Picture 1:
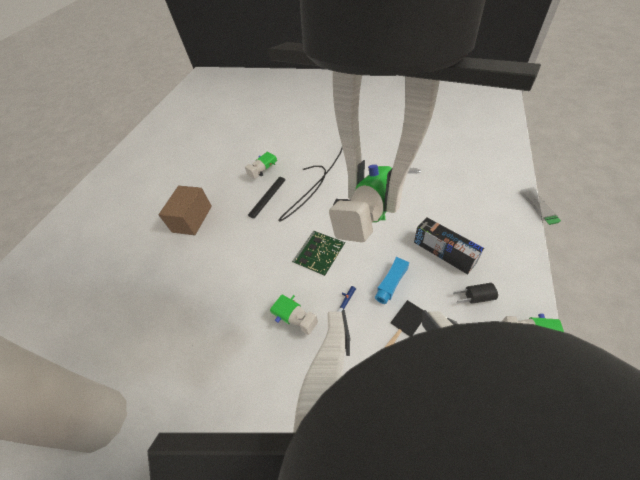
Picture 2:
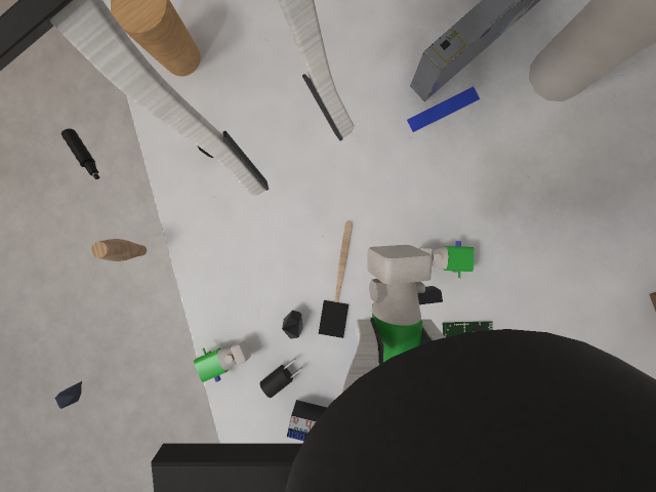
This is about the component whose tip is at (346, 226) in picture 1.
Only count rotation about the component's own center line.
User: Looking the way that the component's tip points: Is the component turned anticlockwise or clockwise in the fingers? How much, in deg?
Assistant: Clockwise, 15 degrees

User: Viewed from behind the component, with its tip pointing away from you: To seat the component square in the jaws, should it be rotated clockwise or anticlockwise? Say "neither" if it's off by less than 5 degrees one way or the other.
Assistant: Anticlockwise
